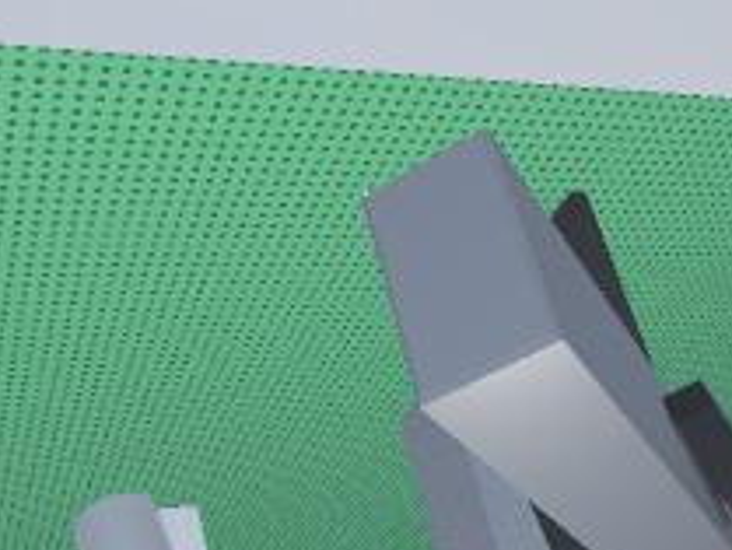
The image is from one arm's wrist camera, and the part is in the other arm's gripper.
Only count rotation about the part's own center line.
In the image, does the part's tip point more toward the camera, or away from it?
Toward
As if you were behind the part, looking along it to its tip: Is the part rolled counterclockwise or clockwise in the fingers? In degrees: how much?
Counterclockwise, 4°
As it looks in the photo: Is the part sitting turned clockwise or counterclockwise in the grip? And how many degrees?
Clockwise, 4°
